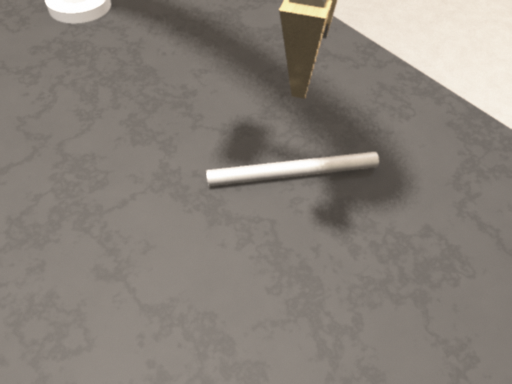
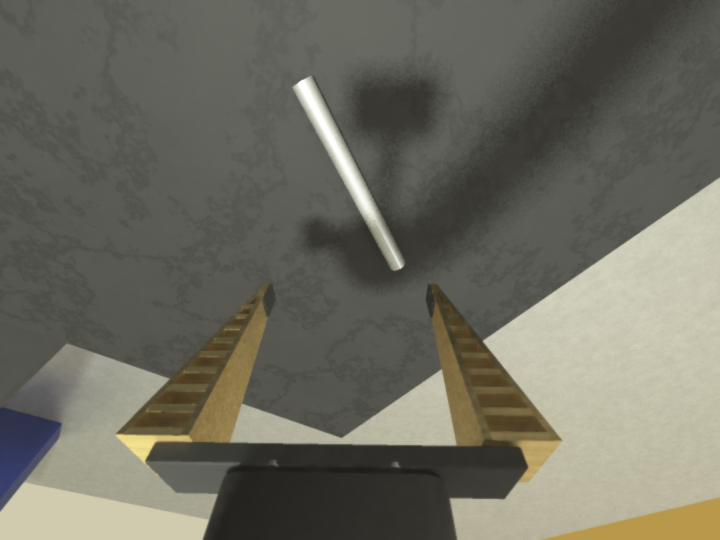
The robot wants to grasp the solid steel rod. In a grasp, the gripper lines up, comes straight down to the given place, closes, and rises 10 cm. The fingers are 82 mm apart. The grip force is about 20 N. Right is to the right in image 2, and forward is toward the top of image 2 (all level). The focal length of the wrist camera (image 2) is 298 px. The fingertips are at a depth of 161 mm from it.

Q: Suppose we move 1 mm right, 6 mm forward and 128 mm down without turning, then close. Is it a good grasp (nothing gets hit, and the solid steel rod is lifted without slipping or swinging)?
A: No.

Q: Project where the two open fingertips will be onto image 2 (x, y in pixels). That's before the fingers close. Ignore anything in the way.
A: (310, 191) and (404, 190)

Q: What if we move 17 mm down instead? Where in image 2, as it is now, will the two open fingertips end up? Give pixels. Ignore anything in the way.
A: (281, 272) and (421, 272)

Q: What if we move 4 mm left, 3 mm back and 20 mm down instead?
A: (276, 273) and (412, 273)

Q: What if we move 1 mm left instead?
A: (272, 291) and (424, 291)

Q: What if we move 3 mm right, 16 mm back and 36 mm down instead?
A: (295, 275) and (418, 275)

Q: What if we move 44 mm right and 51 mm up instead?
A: (352, 374) and (559, 376)

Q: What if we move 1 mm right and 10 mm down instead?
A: (281, 280) and (426, 280)

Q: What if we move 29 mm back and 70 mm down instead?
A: (302, 262) and (407, 262)

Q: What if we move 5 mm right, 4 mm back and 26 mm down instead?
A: (293, 269) and (426, 269)
